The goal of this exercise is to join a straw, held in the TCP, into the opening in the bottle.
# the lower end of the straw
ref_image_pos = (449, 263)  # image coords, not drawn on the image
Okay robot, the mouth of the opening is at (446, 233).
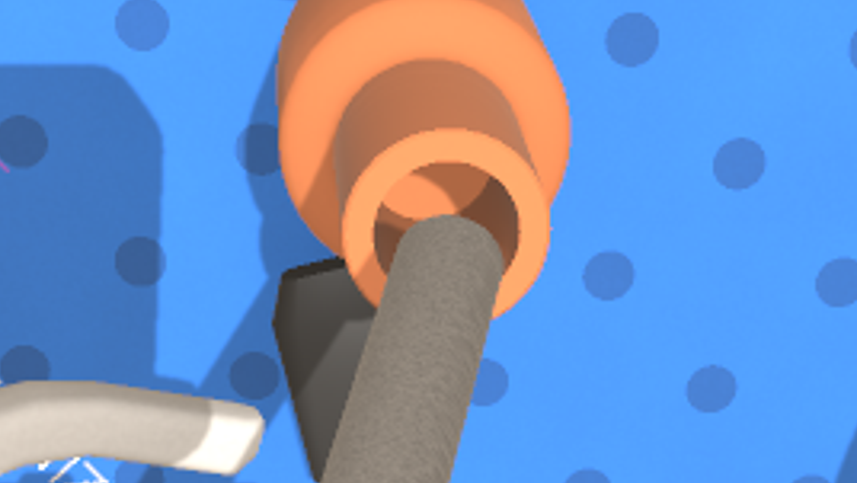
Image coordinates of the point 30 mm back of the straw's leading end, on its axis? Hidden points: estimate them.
(398, 438)

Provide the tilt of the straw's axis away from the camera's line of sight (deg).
31 degrees

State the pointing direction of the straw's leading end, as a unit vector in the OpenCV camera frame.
[0.20, -0.63, 0.75]

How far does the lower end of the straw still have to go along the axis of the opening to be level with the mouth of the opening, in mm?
13 mm

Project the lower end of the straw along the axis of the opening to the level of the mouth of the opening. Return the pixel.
(440, 223)

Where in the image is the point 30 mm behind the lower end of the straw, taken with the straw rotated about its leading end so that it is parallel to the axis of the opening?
(474, 371)

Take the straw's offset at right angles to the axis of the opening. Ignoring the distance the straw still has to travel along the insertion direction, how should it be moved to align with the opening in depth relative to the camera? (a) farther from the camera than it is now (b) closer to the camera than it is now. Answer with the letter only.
a

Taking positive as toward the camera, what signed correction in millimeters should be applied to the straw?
-1 mm

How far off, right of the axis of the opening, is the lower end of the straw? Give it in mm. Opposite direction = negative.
0

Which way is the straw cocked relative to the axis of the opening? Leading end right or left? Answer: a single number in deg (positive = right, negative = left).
15

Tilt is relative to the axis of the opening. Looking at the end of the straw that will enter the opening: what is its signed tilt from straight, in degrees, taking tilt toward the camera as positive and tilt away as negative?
10°

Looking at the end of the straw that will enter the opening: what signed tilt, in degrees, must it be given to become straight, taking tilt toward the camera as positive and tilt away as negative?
-10°

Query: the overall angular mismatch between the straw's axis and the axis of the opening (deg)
18 degrees
